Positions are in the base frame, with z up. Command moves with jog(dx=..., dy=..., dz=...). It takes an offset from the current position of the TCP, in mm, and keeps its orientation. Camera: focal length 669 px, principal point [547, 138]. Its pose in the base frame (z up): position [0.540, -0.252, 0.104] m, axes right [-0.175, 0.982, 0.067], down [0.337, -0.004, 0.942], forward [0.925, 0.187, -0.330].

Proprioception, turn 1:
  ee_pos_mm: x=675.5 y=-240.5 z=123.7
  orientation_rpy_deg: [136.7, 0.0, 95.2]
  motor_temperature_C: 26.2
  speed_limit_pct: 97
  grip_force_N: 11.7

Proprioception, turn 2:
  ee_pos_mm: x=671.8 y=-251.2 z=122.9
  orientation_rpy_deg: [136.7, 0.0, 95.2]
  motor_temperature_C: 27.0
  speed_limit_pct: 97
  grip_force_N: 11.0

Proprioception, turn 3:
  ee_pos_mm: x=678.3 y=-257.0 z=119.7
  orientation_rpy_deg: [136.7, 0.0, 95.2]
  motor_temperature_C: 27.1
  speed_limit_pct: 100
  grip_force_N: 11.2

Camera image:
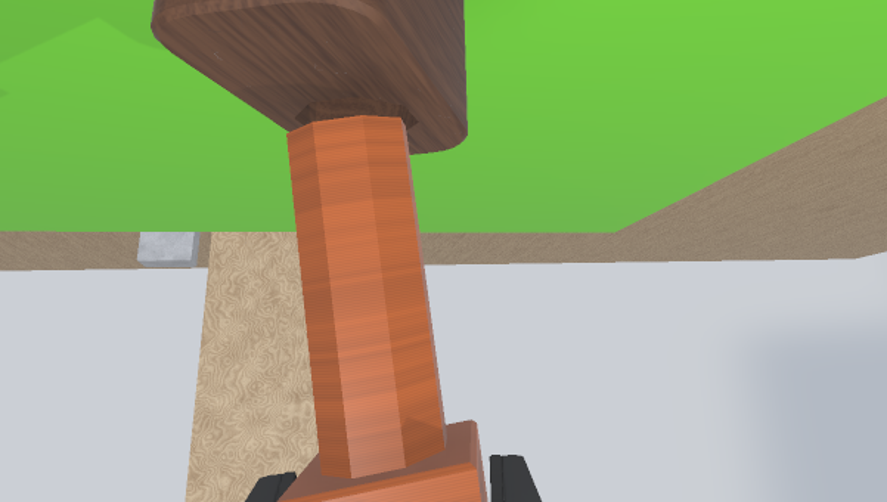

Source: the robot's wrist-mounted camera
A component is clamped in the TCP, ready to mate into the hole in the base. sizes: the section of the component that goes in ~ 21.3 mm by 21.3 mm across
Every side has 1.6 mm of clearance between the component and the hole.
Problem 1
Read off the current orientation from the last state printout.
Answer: [136.7, 0.0, 95.2]
